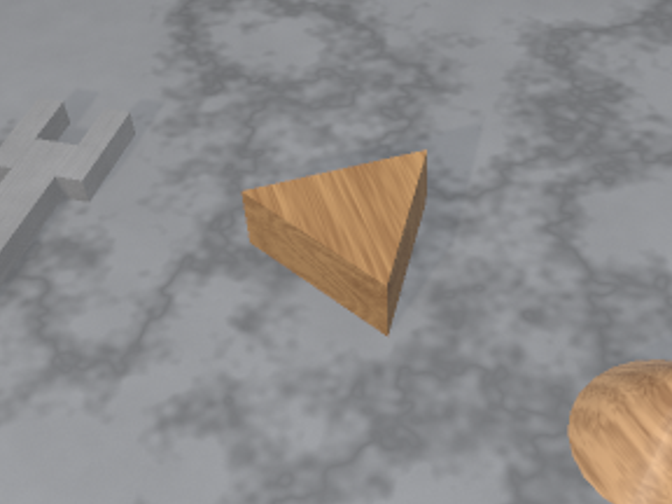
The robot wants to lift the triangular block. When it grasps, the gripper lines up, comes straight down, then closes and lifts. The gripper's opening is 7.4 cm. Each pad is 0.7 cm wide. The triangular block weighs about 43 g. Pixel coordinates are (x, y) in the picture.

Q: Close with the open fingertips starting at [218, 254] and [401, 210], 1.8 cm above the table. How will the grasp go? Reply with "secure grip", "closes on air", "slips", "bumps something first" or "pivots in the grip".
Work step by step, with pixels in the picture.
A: Way in: a finger hits the triangular block at [402, 186].
Answer: bumps something first
